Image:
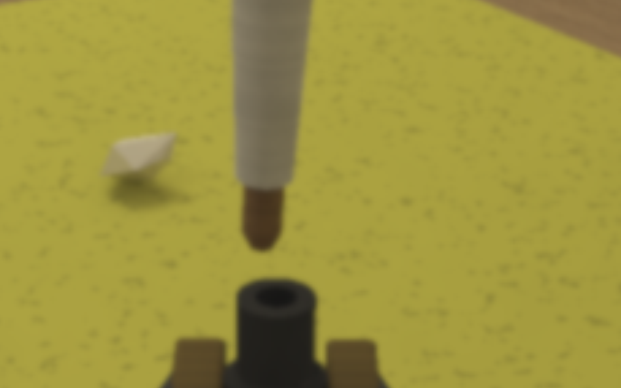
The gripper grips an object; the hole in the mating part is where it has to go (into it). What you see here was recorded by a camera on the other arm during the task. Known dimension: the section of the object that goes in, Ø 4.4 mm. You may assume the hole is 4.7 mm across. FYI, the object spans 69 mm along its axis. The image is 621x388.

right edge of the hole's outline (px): [297, 297]
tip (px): [261, 246]
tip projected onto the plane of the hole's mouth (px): [261, 298]
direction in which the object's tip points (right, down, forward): [-0.05, 0.81, 0.58]
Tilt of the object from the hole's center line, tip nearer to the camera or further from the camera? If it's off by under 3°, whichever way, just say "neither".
neither
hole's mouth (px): [276, 296]
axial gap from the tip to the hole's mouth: 6 mm
